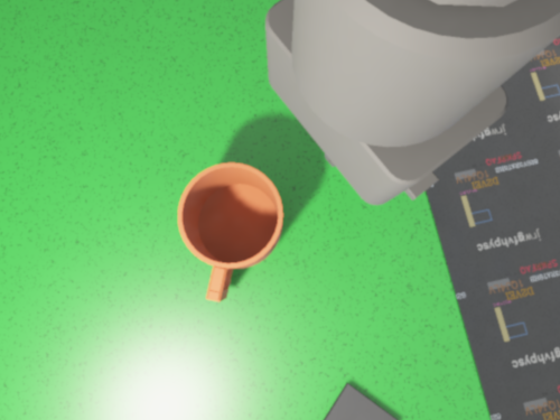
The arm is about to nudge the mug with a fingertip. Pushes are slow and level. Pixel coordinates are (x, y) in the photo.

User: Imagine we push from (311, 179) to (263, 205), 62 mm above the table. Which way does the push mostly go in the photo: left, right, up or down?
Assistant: left

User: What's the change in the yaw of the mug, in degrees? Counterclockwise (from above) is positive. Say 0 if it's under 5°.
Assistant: 0
